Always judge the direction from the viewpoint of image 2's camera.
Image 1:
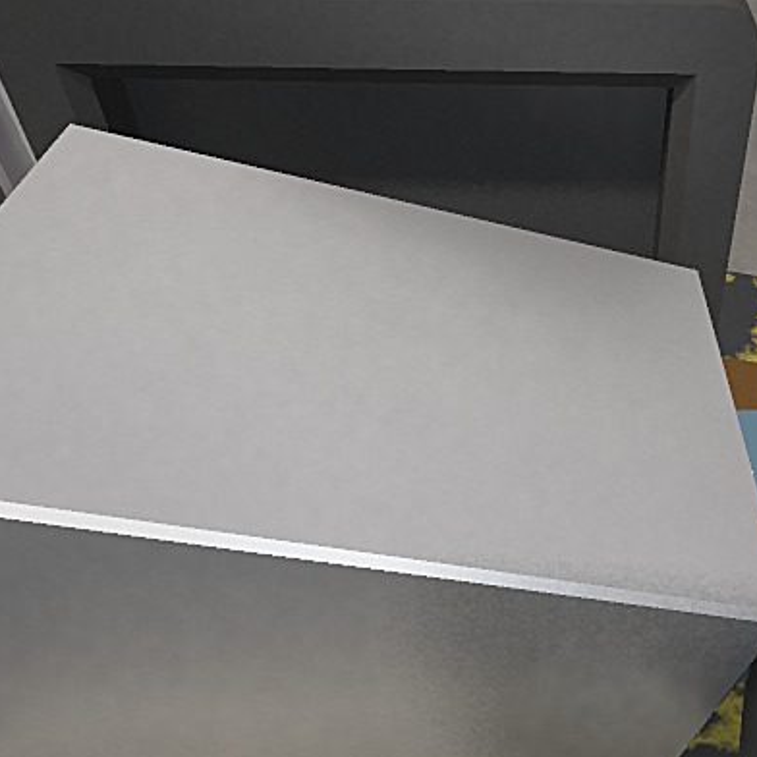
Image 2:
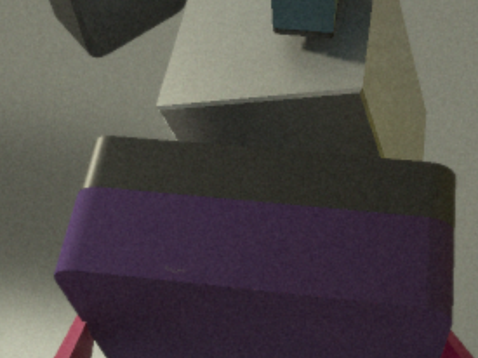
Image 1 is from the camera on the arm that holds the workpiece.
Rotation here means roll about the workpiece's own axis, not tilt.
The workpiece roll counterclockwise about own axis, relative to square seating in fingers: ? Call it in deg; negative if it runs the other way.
+15.5
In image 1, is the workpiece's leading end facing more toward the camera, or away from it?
away
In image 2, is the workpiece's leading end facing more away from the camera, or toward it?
toward
